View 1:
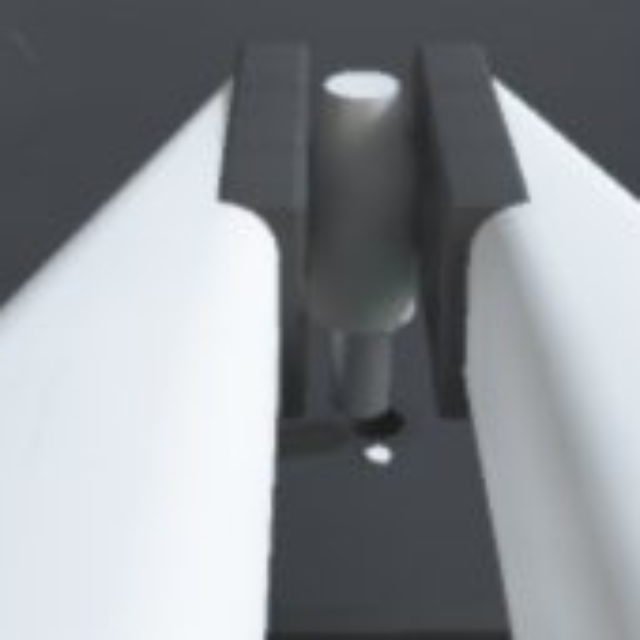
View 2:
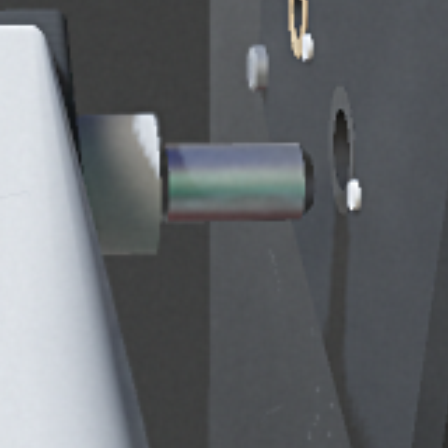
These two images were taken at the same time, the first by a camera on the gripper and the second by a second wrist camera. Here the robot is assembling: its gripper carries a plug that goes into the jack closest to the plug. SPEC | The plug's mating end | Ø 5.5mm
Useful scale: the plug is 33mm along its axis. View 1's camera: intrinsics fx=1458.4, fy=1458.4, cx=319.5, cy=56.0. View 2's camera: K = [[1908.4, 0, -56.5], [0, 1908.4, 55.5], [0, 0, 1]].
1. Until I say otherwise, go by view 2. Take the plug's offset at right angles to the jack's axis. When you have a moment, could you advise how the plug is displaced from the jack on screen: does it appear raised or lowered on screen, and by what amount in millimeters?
Lowered, 2.2 mm

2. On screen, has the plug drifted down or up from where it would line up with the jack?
Down
